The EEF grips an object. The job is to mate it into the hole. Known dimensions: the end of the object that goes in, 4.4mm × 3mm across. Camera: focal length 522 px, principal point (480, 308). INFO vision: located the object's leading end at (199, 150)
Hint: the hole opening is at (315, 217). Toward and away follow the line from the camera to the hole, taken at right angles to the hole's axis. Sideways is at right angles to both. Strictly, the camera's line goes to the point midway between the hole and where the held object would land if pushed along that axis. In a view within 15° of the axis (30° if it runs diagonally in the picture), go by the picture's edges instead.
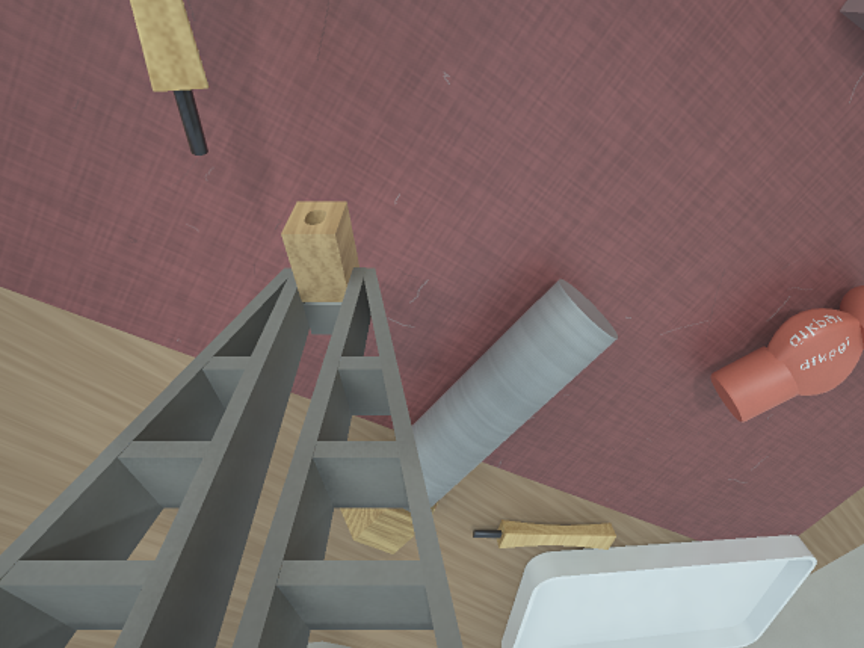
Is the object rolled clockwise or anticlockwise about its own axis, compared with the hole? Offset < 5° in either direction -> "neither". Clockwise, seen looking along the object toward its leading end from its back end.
Anticlockwise
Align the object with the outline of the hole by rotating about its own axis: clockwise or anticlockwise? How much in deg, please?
Clockwise, 26°
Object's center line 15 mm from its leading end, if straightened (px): (167, 67)
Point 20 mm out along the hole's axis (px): (286, 99)
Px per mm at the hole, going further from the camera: 3.1
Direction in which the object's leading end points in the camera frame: [-0.12, 0.70, 0.71]
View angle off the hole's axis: 59°
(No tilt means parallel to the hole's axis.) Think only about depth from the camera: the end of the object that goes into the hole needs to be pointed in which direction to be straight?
Toward the camera
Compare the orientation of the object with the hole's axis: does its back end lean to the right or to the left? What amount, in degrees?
Right, 5°
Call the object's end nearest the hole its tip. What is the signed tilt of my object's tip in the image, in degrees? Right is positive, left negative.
-5°
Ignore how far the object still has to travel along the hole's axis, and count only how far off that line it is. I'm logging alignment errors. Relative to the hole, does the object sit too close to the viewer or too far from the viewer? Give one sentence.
It sits too far from the viewer.
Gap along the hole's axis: 4.4 mm
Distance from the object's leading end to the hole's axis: 29.9 mm
